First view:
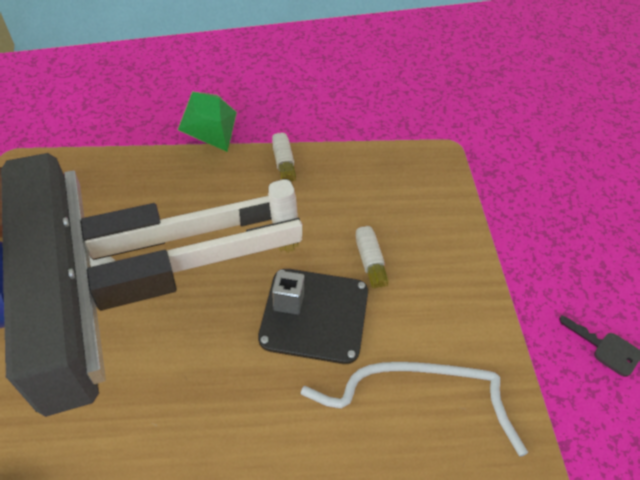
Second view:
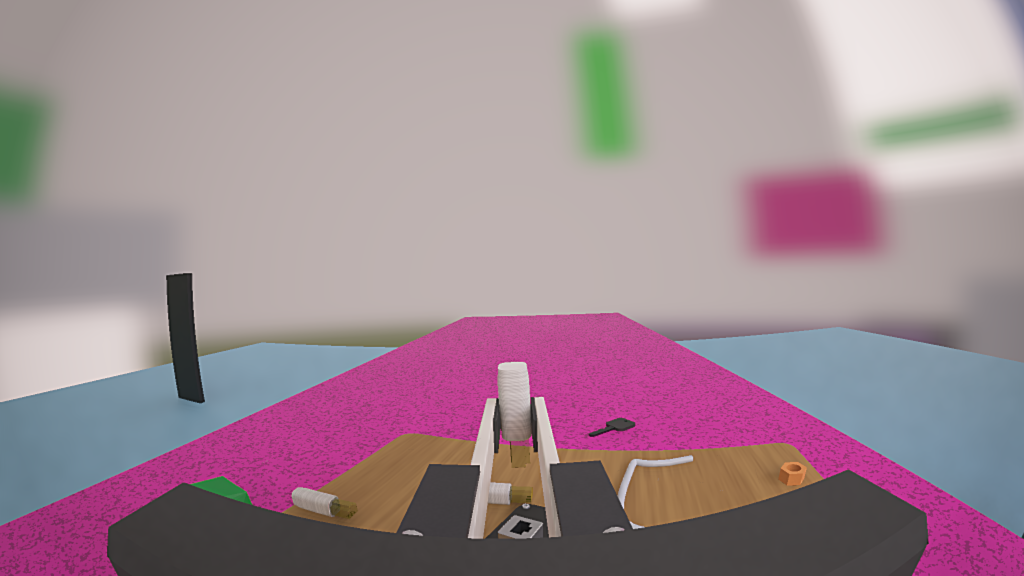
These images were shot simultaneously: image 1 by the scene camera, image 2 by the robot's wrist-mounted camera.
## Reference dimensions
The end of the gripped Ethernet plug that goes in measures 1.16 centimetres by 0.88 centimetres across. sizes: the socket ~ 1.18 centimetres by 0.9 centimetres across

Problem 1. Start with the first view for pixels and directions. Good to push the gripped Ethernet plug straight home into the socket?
No. Swing the gripped Ethernet plug's upper end 3° right, pivoting on its tip. Twist it 29° clockwise, as seen from its upper end. Then guide it straight in.
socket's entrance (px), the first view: (288, 283)
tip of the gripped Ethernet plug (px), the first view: (287, 245)
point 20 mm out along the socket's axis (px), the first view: (288, 265)
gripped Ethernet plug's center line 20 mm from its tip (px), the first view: (285, 223)
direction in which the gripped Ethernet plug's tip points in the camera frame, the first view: [0.03, 0.63, 0.78]
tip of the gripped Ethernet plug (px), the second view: (518, 461)
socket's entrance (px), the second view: (520, 527)
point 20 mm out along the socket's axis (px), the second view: (519, 496)
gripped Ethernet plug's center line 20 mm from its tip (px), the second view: (516, 425)
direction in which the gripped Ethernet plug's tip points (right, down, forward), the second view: [0.06, 1.00, 0.08]
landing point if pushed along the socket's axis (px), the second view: (520, 527)
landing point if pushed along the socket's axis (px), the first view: (288, 283)
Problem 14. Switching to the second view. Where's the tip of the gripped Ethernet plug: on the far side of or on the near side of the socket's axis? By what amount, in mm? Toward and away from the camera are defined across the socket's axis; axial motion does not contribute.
0.0 mm
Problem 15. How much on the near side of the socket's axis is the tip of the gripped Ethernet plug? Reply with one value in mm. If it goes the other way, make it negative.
0.0
